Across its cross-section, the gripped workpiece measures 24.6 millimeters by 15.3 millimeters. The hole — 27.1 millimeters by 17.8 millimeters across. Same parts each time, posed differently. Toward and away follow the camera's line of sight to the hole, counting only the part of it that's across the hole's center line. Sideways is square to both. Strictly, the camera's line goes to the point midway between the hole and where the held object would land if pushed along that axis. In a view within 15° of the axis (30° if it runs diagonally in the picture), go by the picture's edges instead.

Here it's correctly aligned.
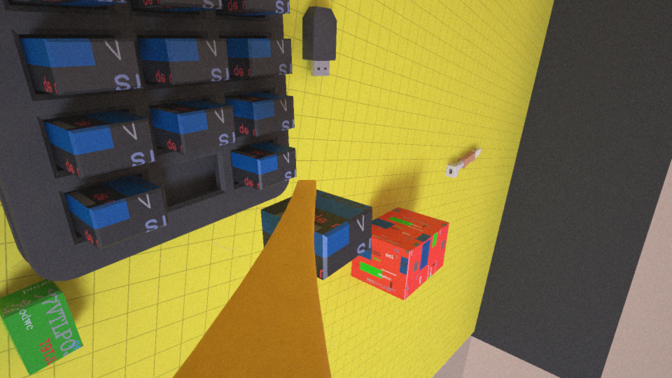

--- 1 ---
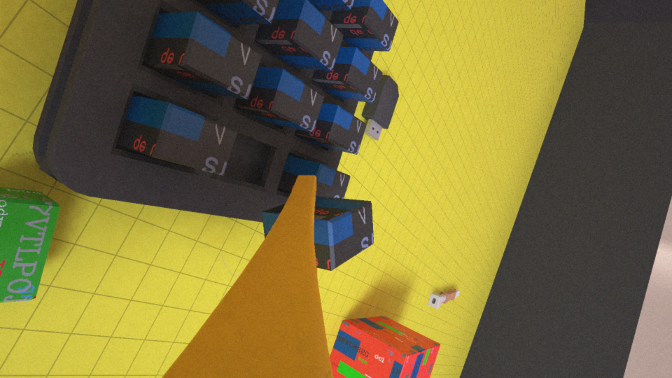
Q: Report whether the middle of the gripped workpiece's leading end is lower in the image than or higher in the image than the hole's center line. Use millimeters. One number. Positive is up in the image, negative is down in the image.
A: -18
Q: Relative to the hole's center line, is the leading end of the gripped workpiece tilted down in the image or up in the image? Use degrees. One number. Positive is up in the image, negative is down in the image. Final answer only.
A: -10
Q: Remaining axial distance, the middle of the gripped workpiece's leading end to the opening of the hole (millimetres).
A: 27 mm

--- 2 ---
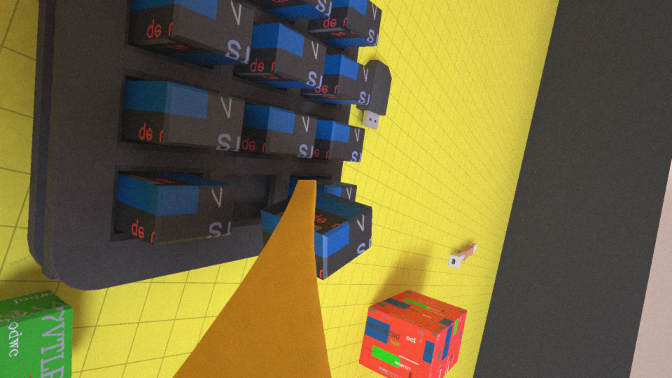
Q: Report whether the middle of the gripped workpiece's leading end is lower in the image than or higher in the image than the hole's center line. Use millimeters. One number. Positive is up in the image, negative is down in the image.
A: -3
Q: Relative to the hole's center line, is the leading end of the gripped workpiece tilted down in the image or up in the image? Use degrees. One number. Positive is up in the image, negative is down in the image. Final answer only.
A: +4
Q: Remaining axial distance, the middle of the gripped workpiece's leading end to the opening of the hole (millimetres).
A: 18 mm

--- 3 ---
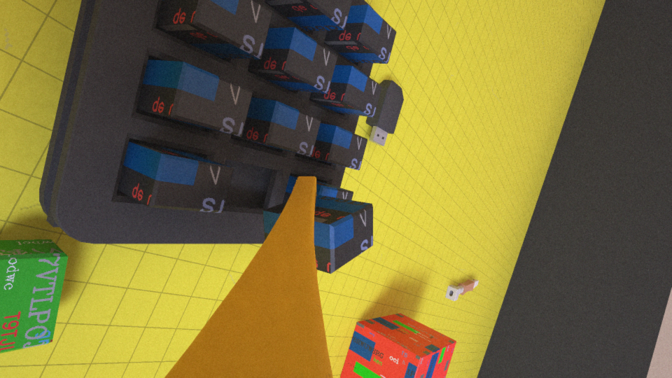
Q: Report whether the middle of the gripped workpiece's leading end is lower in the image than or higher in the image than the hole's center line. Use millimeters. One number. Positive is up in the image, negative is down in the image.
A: -7
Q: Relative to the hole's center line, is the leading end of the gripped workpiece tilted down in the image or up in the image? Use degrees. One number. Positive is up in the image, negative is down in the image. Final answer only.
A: -8
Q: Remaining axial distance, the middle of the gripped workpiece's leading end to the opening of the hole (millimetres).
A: 26 mm

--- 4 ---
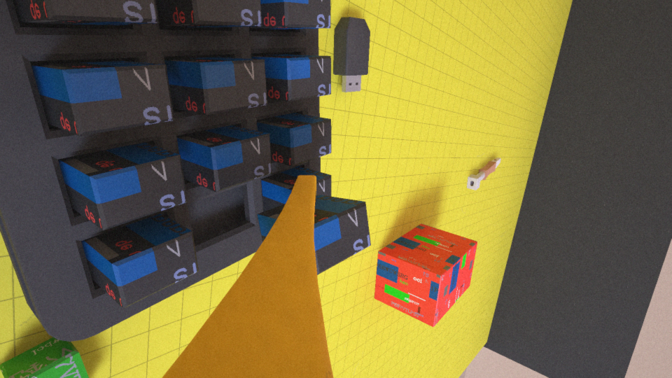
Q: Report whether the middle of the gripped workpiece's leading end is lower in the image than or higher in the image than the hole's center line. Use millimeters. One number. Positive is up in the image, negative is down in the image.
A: +7
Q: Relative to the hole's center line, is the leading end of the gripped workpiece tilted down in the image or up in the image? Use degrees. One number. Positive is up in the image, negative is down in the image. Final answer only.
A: -4
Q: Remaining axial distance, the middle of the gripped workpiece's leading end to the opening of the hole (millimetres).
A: 31 mm

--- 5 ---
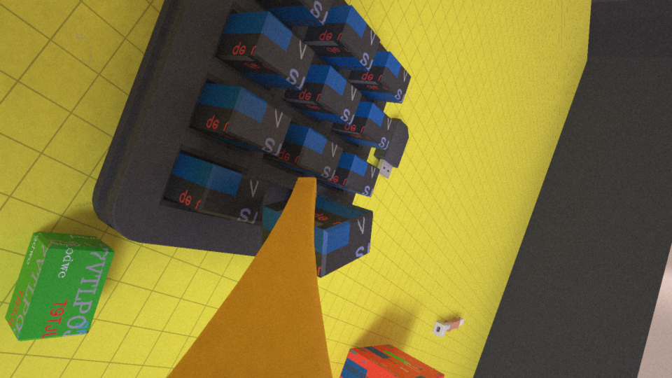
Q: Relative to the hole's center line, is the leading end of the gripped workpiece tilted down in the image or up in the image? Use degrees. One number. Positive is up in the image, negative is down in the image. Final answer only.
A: 0
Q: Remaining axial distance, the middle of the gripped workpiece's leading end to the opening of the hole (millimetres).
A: 26 mm

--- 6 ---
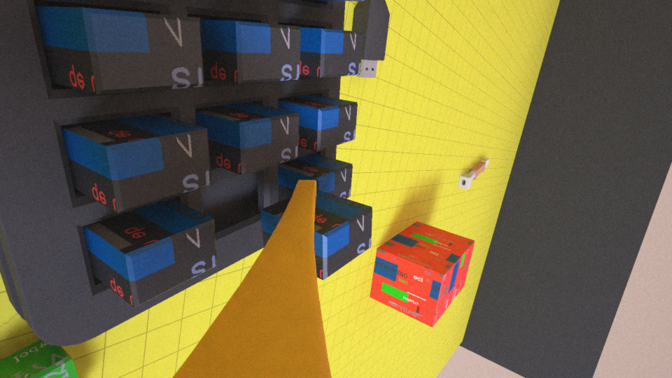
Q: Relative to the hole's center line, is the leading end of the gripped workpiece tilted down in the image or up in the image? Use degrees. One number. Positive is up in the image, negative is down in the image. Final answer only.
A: 0
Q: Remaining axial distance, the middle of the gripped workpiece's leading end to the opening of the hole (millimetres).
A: 15 mm

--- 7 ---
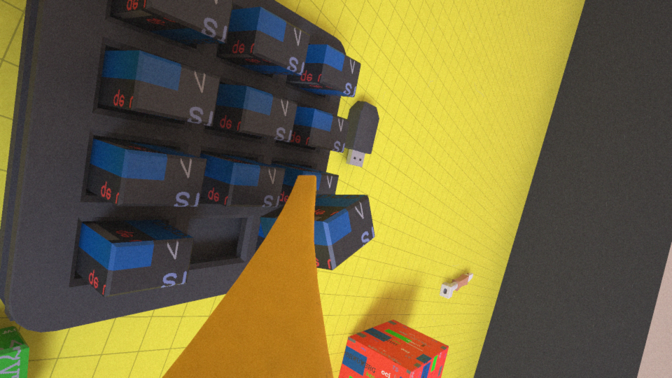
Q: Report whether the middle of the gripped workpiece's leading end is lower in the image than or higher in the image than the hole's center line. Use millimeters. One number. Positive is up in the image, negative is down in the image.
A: +15
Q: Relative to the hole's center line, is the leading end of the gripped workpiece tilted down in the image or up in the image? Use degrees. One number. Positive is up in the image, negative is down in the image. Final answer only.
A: -11
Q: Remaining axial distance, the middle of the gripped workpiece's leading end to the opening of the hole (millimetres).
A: 30 mm
